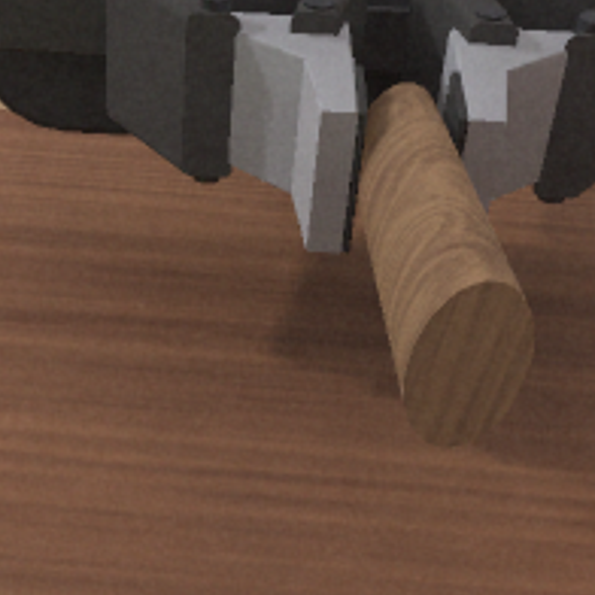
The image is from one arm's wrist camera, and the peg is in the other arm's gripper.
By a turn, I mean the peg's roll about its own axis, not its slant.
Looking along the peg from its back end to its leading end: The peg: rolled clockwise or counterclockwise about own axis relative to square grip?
counterclockwise

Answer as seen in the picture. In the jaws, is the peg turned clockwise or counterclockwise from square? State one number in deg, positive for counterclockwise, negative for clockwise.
-13.0

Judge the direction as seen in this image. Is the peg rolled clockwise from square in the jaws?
yes

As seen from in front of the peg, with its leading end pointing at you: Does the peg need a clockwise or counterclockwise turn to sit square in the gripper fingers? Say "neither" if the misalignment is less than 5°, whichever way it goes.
counterclockwise
